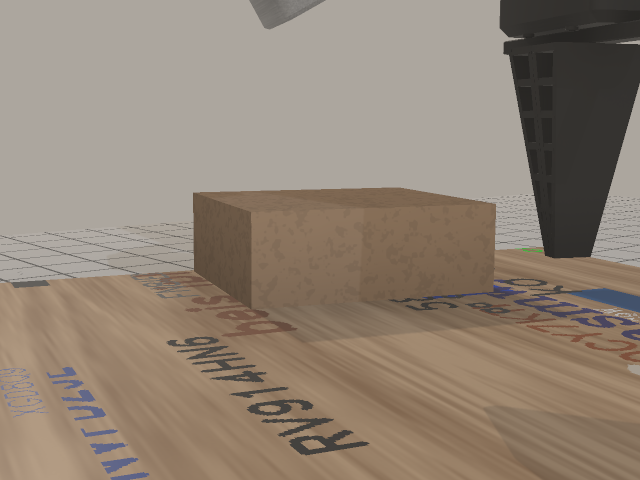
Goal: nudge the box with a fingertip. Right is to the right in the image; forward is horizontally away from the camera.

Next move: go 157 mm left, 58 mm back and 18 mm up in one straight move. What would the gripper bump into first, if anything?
The box
